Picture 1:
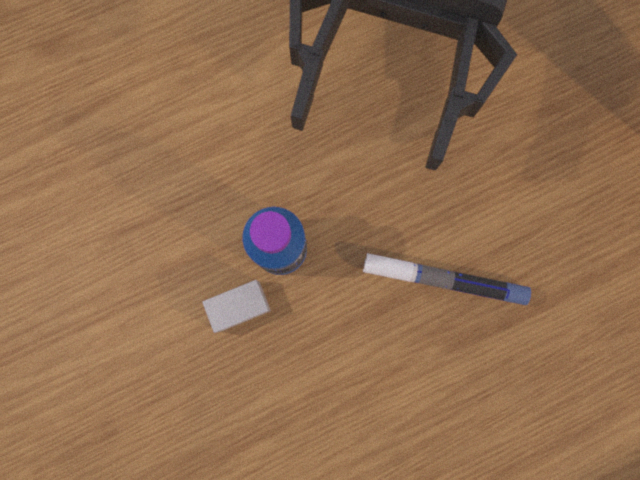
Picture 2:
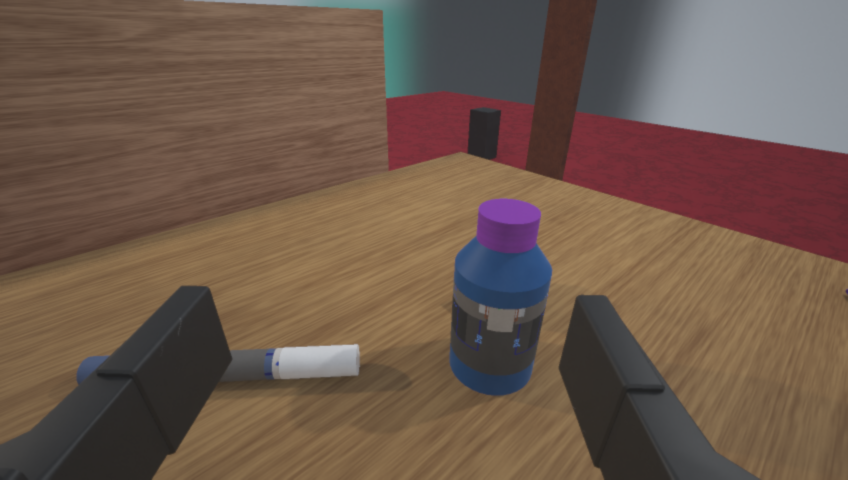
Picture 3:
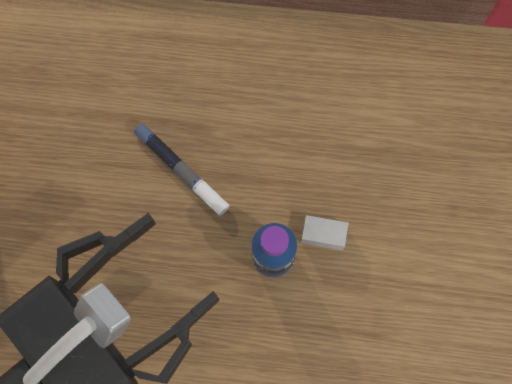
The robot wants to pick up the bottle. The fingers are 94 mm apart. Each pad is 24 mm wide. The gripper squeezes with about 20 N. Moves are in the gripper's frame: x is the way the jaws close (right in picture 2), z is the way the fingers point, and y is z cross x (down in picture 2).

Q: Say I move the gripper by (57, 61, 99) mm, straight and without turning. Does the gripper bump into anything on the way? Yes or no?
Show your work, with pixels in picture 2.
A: Path of the gripper's tip: (392, 329) to (512, 295)
Height above the table: 95 mm to 34 mm
Nothing is in the way.
Answer: No
